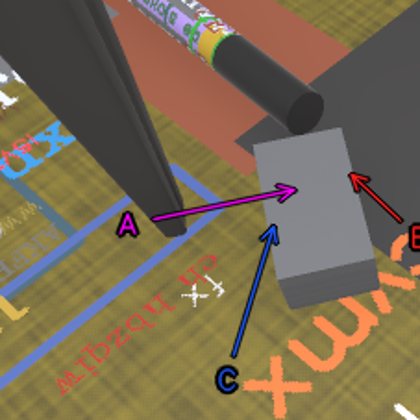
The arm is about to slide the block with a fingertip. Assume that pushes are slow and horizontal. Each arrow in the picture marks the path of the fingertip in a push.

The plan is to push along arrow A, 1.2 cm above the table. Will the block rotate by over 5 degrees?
Yes.

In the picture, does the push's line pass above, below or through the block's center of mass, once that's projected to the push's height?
Above it

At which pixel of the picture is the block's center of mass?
[316, 216]

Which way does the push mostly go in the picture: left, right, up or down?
right

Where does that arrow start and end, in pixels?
From [153, 219] to [293, 190]
